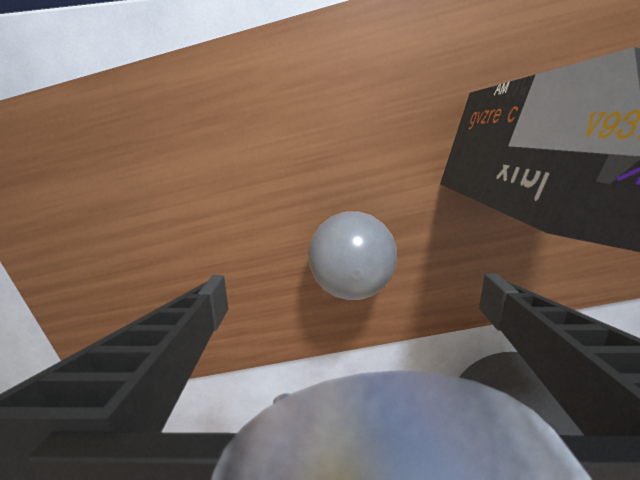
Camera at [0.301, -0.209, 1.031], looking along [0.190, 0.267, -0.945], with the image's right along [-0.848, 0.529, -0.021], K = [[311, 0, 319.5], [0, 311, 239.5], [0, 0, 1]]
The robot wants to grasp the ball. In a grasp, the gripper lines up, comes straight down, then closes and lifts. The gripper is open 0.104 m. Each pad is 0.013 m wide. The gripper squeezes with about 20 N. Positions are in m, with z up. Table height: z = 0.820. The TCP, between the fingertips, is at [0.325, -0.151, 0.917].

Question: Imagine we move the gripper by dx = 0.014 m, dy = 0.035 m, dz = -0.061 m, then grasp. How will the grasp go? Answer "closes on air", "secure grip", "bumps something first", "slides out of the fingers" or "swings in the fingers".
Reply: slides out of the fingers

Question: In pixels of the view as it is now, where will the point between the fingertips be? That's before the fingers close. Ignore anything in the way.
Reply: [354, 298]

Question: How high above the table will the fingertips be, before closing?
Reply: 0.036 m

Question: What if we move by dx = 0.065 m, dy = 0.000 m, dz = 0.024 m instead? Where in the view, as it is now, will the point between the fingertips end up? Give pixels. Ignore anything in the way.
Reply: [207, 402]

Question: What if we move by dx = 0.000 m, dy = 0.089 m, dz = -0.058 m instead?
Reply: [413, 352]

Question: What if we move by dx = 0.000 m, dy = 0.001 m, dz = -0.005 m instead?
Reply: [353, 288]

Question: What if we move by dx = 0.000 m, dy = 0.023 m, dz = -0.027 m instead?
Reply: [371, 301]

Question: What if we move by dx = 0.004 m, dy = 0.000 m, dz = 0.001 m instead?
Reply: [344, 297]

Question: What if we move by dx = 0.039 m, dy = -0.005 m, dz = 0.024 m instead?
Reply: [256, 363]

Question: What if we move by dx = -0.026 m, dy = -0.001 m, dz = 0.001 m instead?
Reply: [409, 260]

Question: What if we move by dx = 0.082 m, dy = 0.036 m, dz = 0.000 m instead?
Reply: [243, 425]
